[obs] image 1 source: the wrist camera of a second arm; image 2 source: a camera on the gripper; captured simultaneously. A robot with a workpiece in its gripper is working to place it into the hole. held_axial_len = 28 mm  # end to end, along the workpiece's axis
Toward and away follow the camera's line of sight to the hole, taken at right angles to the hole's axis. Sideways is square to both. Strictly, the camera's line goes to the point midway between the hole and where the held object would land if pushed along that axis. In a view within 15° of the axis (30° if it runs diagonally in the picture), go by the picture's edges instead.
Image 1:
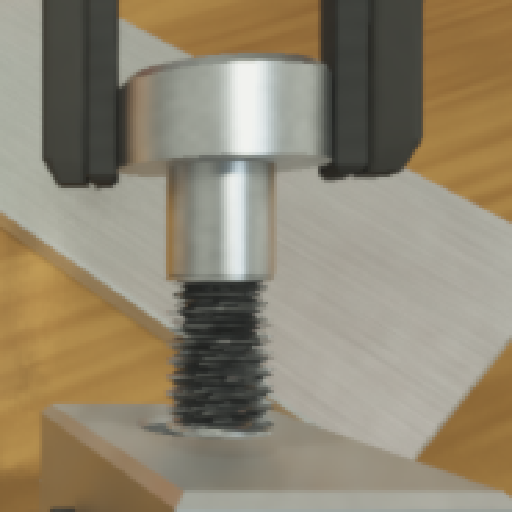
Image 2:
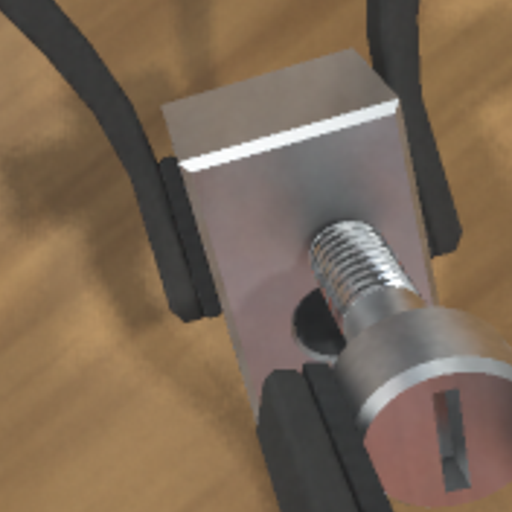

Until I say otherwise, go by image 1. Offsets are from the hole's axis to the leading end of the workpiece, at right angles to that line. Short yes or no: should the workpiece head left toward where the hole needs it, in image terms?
Yes
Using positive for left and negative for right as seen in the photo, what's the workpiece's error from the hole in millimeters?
-2 mm
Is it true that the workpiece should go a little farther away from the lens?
Yes
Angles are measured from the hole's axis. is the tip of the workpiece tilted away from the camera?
no
